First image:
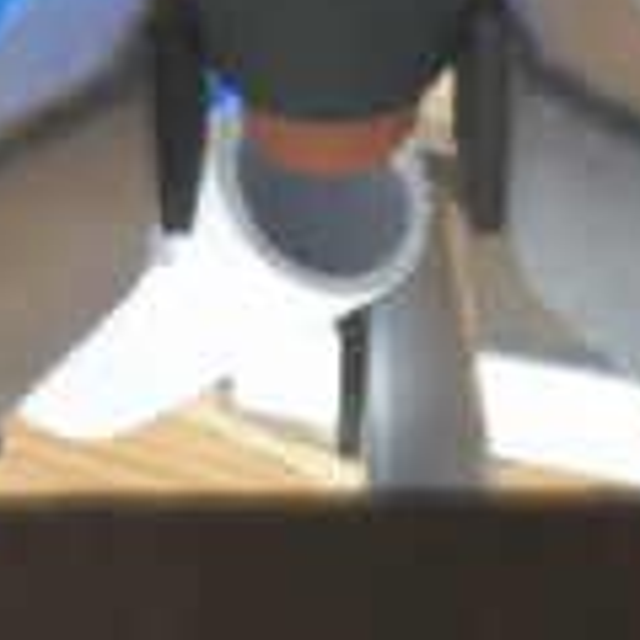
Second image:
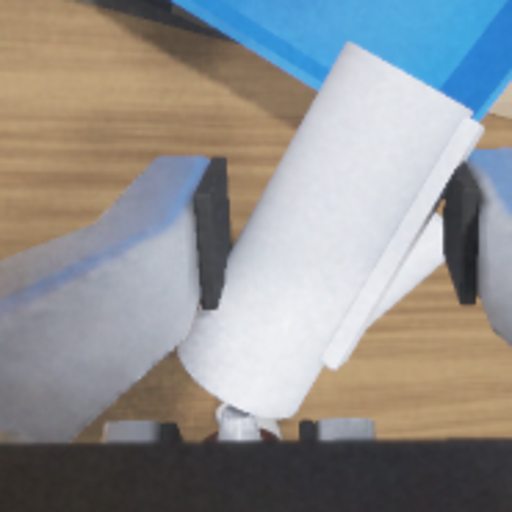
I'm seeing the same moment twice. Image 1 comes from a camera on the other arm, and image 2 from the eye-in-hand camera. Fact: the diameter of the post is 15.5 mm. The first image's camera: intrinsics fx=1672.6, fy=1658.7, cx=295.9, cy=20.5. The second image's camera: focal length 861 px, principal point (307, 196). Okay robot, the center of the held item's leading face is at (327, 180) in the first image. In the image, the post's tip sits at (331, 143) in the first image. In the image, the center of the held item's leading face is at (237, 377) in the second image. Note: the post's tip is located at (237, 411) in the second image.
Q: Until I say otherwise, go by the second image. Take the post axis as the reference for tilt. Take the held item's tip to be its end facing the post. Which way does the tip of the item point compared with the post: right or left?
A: Left
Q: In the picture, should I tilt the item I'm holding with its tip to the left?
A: No
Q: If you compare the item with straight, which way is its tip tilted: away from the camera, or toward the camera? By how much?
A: Toward the camera, 3.0 degrees
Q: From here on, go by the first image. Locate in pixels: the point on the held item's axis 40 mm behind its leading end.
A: (126, 312)
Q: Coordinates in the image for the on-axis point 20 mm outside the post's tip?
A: (333, 259)
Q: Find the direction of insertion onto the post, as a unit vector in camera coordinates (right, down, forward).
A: [-0.03, -0.58, -0.81]
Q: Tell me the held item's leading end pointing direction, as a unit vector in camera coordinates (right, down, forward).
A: [0.49, -0.41, -0.77]
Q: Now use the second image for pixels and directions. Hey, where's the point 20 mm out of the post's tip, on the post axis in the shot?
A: (229, 291)
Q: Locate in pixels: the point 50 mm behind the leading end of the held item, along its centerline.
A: (405, 84)
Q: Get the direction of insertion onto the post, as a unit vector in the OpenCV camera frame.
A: [0.03, 0.95, 0.31]
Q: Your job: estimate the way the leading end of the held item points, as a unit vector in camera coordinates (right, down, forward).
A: [-0.49, 0.86, 0.17]
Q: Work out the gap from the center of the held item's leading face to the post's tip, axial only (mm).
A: 5.9 mm
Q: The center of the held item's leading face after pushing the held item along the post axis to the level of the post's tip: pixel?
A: (239, 411)
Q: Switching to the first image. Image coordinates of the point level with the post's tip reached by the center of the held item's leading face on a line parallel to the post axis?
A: (326, 143)
